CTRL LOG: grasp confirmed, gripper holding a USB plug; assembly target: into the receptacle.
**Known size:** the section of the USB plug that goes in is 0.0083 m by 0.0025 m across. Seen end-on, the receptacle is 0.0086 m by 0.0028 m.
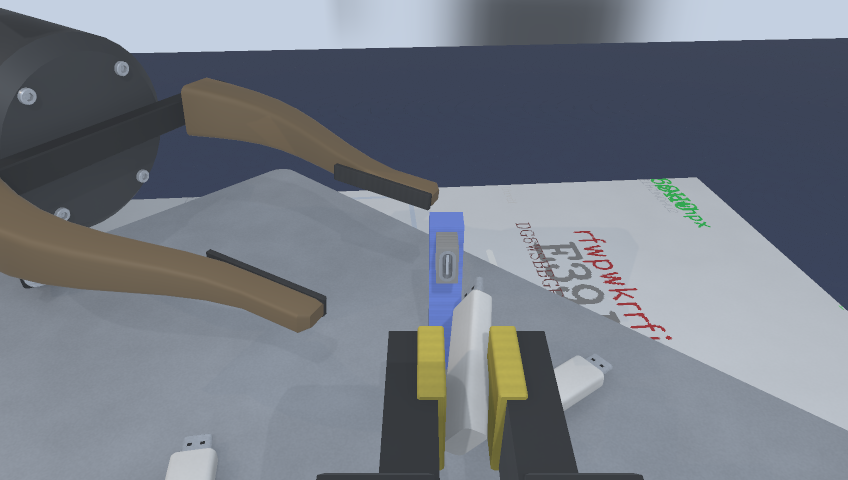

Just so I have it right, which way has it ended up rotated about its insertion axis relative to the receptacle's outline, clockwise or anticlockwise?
Clockwise
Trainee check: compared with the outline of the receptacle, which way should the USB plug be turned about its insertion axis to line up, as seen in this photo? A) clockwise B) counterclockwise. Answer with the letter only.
B
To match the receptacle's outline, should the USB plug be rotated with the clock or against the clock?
against
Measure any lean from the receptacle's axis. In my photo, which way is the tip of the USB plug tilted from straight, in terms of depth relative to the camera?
Toward the camera
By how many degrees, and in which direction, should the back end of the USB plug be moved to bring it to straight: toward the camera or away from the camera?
11.1°, toward the camera
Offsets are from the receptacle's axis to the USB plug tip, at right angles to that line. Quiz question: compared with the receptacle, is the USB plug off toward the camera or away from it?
Away from it
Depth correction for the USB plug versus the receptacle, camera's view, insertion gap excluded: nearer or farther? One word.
nearer
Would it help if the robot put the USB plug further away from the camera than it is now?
No
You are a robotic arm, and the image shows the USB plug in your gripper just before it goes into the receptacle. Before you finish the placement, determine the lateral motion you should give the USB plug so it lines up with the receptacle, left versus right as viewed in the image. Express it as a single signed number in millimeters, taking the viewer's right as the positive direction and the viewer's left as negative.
-7 mm
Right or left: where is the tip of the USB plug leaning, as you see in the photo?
right
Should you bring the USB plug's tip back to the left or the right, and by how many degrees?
The left, 7.6°
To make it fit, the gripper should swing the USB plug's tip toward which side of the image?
Left
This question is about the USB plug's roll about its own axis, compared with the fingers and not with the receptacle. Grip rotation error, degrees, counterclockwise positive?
-29.5°
